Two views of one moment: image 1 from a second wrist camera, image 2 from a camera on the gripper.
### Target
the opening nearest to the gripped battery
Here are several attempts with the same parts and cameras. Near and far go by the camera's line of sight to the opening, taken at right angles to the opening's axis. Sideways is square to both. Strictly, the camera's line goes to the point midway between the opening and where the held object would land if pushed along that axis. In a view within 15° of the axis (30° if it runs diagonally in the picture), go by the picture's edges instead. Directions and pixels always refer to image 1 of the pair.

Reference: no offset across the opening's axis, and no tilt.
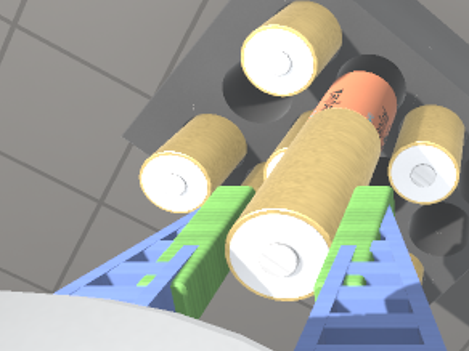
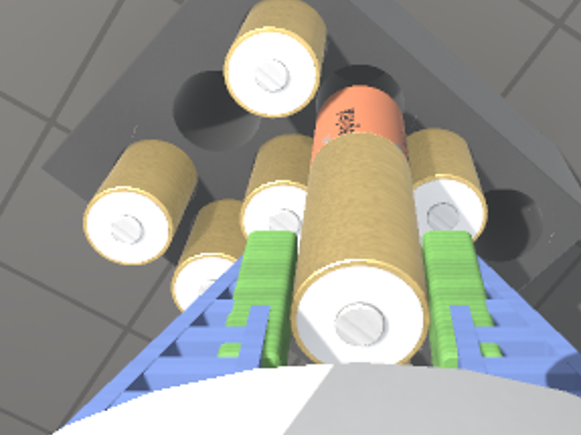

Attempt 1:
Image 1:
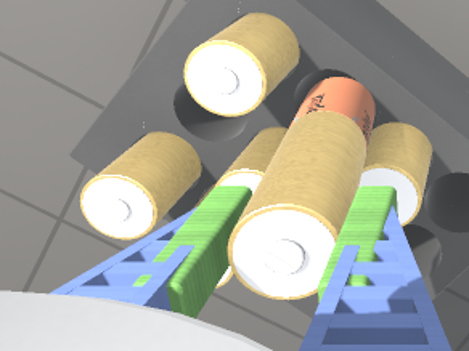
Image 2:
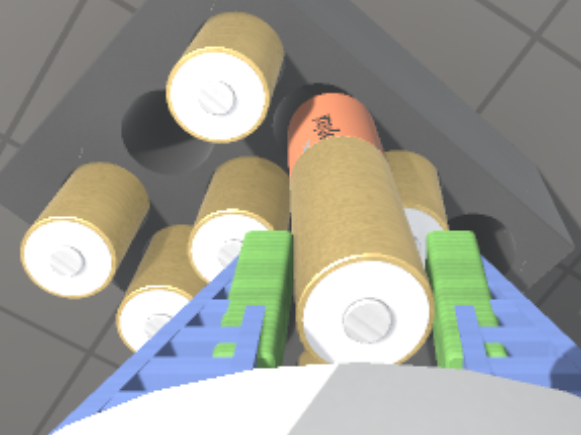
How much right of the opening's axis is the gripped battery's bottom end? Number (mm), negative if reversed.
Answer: 2.9

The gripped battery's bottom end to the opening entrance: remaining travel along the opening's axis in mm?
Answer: 1.3 mm

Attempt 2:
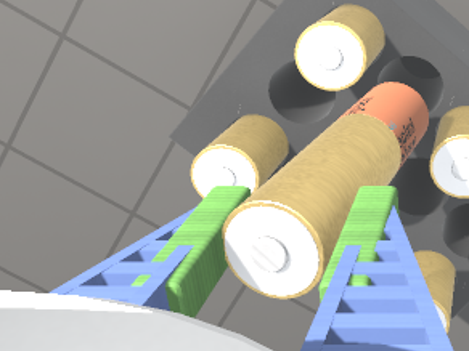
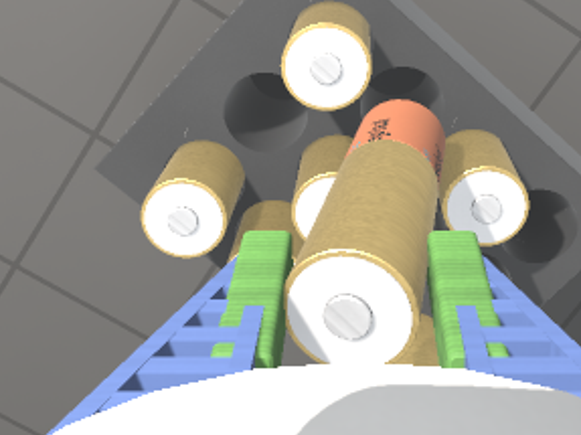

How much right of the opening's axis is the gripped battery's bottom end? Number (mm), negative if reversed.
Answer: -0.7

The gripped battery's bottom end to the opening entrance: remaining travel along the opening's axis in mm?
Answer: 21.4 mm
